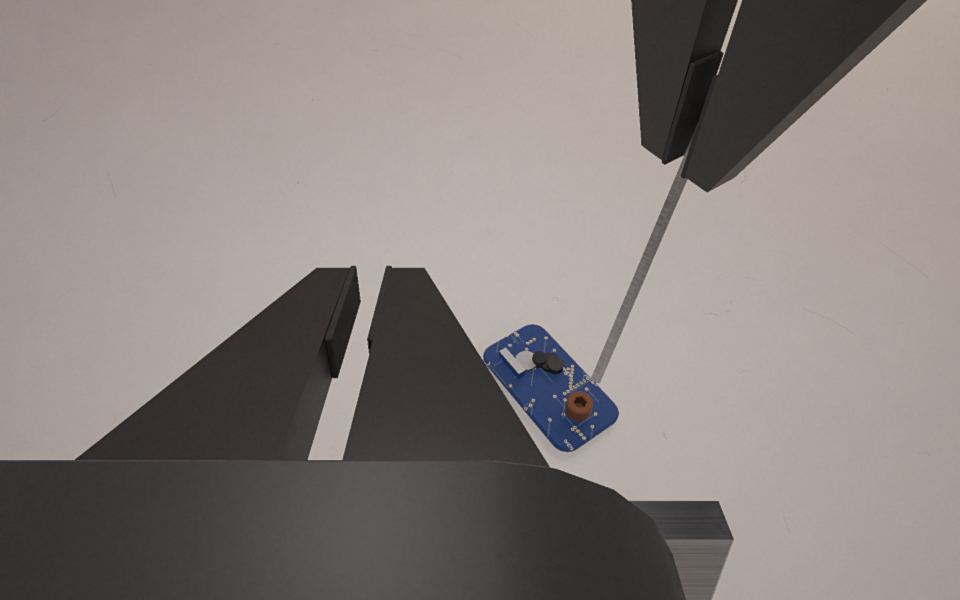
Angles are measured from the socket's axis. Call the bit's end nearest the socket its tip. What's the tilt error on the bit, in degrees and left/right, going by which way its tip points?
6° left

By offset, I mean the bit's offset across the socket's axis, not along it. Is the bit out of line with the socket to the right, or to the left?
right

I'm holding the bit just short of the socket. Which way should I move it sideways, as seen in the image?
Left.

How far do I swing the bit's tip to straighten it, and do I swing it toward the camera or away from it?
26°, away from the camera

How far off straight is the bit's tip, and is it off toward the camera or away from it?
26°, toward the camera

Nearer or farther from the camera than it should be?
nearer
